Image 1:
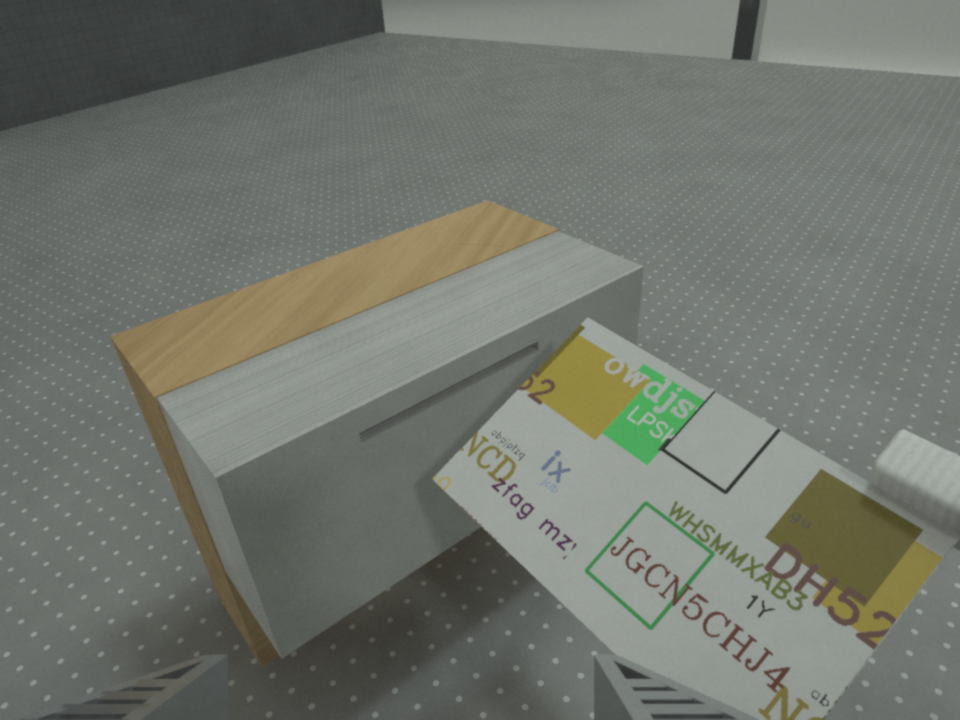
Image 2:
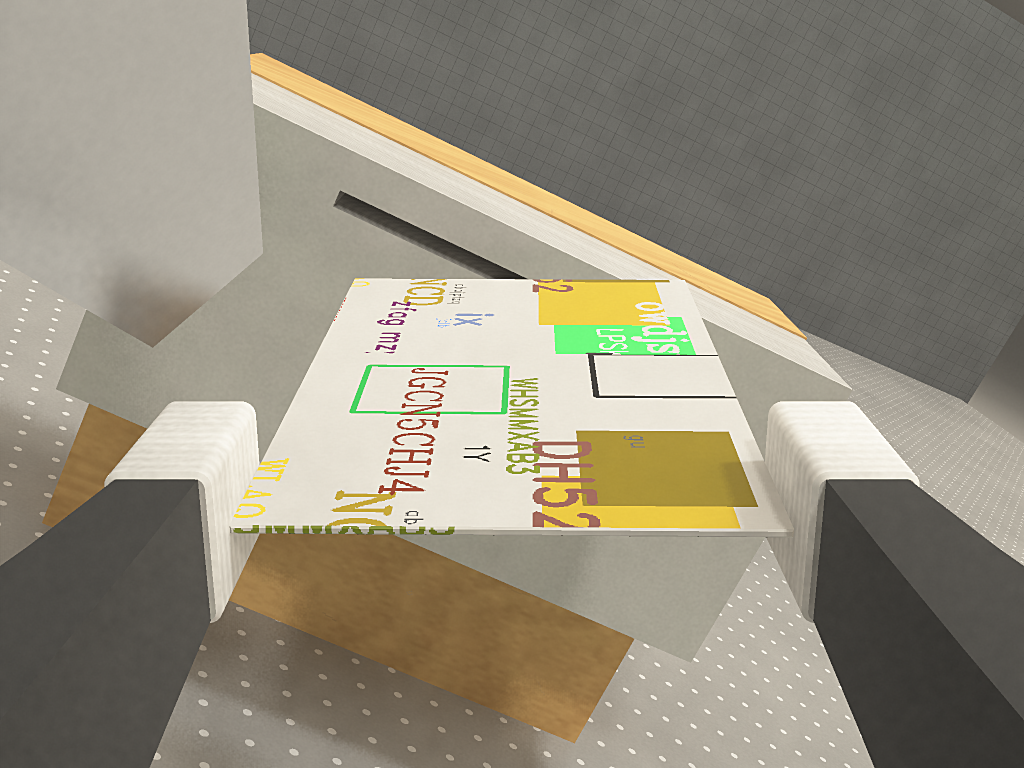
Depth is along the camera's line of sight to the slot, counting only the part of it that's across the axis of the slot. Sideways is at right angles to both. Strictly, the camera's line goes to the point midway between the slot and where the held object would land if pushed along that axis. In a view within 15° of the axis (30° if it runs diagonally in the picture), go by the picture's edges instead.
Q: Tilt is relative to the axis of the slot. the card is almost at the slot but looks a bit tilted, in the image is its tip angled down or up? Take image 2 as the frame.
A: its tip is angled up.
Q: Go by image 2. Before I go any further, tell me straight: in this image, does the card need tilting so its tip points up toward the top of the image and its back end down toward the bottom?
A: No
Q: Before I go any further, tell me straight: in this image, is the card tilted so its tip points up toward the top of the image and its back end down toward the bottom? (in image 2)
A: Yes
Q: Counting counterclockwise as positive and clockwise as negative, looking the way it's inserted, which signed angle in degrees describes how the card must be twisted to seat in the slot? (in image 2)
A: -26°
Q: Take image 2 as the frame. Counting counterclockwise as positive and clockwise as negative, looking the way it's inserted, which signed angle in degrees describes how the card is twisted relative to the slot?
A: 26°
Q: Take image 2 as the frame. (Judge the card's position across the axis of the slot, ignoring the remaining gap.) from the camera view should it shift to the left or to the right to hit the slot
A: to the left
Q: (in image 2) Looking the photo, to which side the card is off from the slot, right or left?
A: Right
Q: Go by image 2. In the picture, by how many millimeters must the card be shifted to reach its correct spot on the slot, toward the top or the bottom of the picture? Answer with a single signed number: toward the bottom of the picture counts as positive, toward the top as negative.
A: +0.8 mm
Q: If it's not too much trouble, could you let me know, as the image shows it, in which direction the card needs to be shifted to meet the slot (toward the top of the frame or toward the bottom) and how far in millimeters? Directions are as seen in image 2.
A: Toward the bottom of the frame, 0.8 mm
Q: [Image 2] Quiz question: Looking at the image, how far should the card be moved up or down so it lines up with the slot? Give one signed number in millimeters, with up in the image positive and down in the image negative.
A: -0.8 mm
